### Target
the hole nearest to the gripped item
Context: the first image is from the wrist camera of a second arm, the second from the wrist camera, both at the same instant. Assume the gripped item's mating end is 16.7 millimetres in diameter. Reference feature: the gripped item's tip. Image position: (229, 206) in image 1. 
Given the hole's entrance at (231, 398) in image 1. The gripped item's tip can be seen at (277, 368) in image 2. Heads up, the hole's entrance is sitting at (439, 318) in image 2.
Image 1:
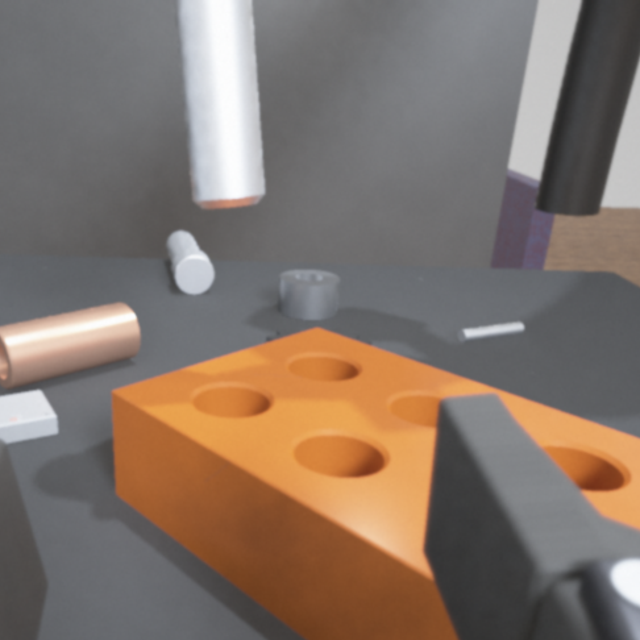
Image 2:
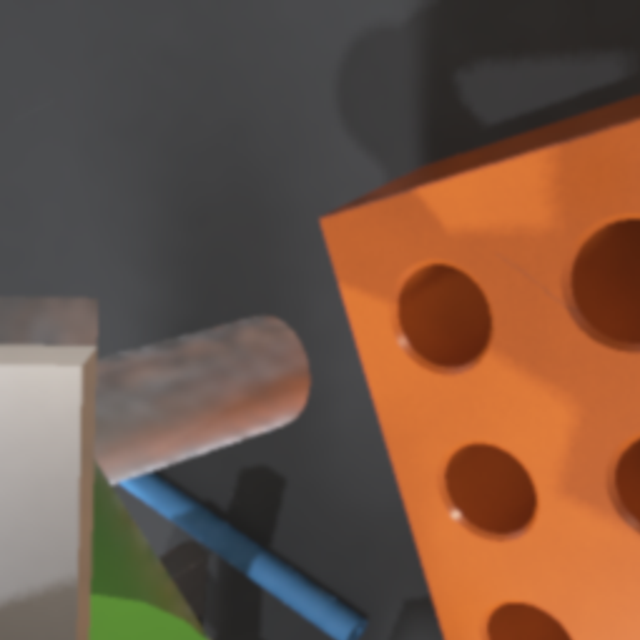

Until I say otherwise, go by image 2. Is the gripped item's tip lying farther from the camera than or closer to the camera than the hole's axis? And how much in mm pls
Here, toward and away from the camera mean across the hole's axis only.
7.5 mm closer

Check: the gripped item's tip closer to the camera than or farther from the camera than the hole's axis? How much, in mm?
7.5 mm closer

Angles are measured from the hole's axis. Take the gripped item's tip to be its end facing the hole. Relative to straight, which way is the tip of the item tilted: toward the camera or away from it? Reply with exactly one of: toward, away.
away

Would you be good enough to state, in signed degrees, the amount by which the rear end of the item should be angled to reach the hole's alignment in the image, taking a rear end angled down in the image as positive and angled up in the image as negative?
+9°

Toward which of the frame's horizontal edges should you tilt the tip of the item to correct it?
Toward the top edge

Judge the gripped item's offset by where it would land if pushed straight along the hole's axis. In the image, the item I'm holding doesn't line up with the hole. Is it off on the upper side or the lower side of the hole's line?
upper
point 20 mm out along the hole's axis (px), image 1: (234, 321)
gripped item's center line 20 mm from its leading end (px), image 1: (222, 114)
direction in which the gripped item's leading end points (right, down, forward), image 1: [0.10, 0.95, 0.28]
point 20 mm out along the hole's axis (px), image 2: (368, 362)
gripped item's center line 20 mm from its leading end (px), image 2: (177, 399)
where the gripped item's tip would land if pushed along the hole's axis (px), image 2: (452, 266)
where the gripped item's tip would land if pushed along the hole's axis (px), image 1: (224, 382)

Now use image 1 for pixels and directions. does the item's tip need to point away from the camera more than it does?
yes
